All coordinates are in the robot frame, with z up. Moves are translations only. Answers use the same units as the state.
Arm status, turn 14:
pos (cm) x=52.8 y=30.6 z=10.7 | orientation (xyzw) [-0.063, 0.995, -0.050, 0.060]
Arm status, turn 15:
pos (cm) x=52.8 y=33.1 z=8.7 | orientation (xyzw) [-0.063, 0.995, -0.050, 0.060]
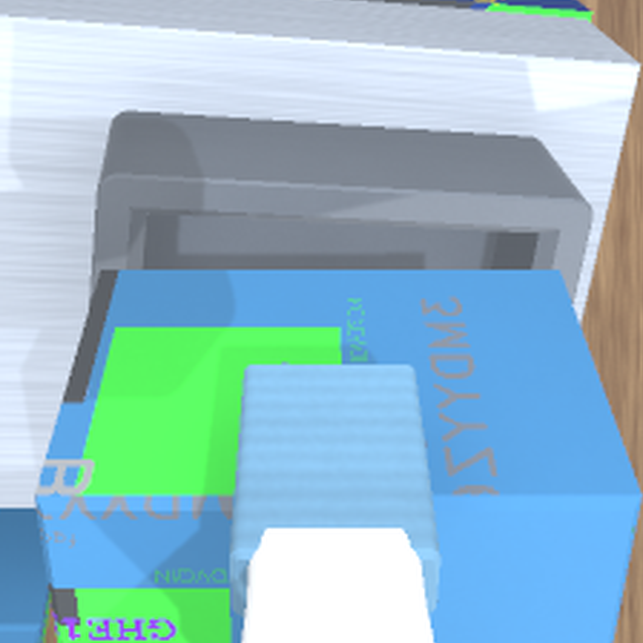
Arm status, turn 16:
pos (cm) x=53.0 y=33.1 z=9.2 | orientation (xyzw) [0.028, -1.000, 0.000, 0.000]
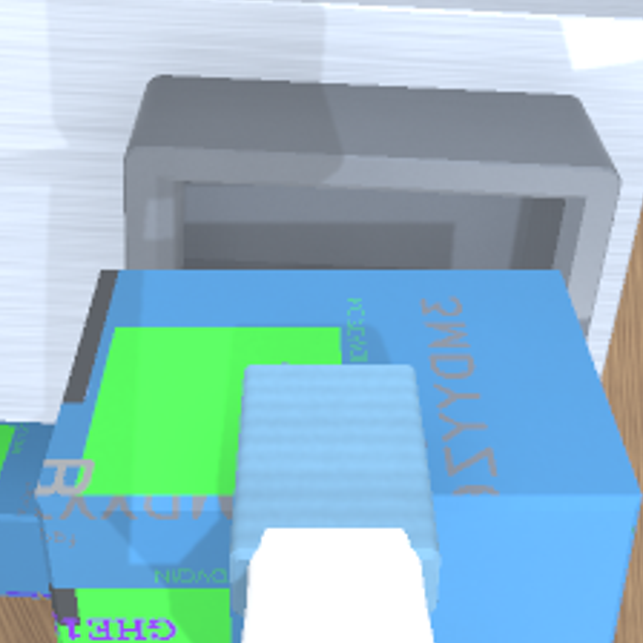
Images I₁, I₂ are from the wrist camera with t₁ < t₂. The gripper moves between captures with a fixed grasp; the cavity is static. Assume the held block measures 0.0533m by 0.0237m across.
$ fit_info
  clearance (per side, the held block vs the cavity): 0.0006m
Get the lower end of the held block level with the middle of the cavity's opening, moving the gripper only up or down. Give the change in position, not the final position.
x=0.0 y=0.0 z=-1.8
